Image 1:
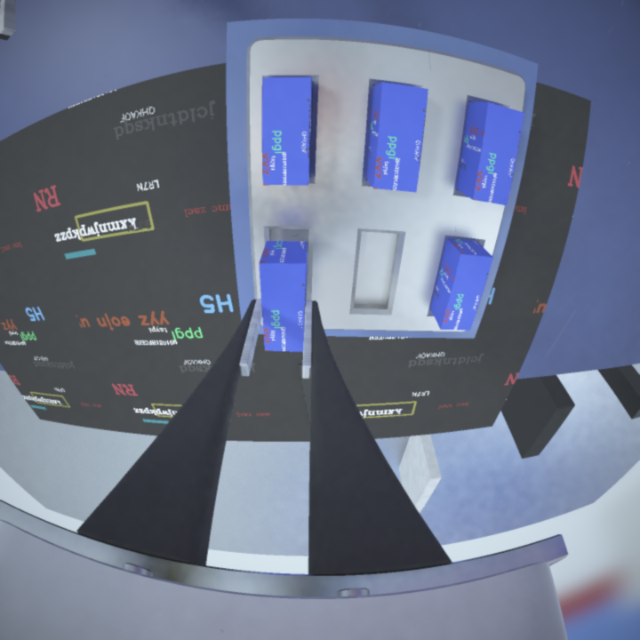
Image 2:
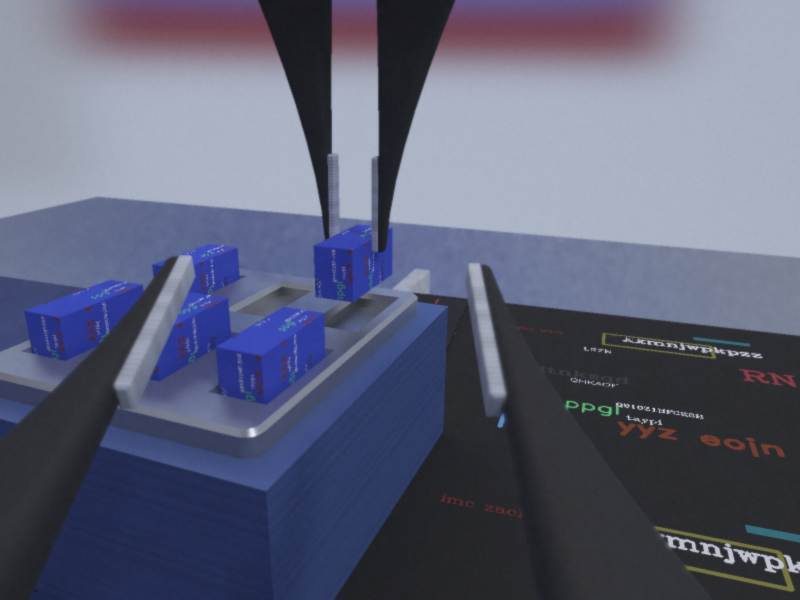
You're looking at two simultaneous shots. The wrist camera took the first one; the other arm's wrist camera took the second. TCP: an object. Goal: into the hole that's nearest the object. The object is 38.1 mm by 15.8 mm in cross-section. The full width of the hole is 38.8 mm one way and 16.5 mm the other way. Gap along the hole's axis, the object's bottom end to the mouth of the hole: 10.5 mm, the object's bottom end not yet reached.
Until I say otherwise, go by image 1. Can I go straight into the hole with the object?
Yes. It's lined up and straight, so slide it straight in.
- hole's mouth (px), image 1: (288, 272)
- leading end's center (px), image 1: (287, 283)
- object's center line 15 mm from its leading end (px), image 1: (284, 303)
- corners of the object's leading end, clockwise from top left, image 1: (266, 240), (307, 241), (306, 322), (270, 321)
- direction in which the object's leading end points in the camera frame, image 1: [-0.01, -0.58, 0.82]
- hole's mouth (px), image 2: (356, 310)
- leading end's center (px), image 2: (355, 285)
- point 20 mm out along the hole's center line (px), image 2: (356, 262)
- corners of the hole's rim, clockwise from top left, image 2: (315, 323), (358, 293), (393, 298), (354, 329)
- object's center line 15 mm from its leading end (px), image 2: (355, 249)
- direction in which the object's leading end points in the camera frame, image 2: [-0.01, 0.94, 0.33]
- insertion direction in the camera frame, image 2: [-0.01, 0.94, 0.33]
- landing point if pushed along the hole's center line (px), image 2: (356, 309)
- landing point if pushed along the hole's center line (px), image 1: (289, 272)
